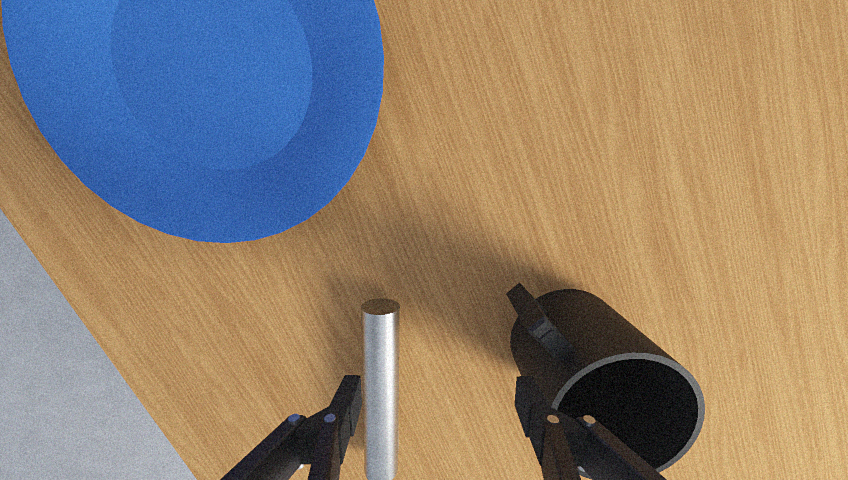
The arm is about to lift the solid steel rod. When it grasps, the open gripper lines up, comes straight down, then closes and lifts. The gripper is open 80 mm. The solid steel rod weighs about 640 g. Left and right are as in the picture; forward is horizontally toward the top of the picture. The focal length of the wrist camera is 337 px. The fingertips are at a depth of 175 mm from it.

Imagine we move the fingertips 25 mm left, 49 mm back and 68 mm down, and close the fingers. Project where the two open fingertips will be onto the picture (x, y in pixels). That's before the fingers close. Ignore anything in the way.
(348, 385) and (454, 385)

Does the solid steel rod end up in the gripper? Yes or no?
Yes
